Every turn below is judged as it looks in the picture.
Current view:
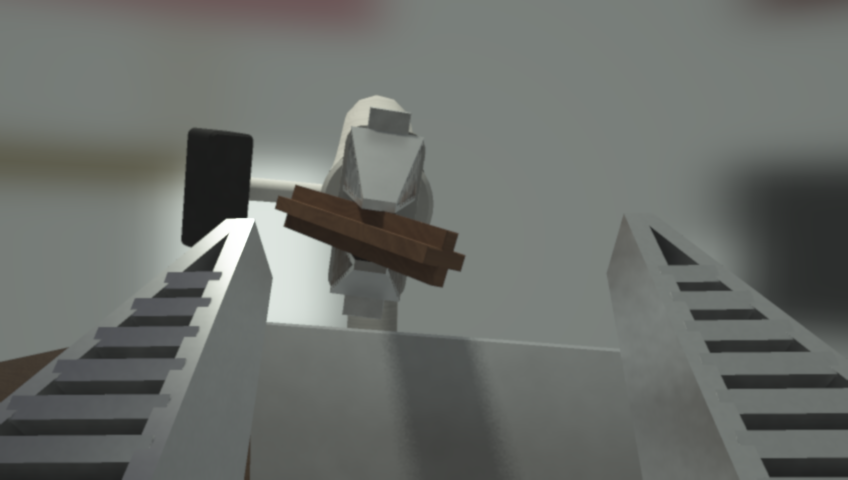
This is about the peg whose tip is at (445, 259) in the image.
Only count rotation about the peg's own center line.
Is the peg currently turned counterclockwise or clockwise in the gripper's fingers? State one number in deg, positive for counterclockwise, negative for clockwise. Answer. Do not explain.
-11
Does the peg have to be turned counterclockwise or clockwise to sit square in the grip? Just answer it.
counterclockwise
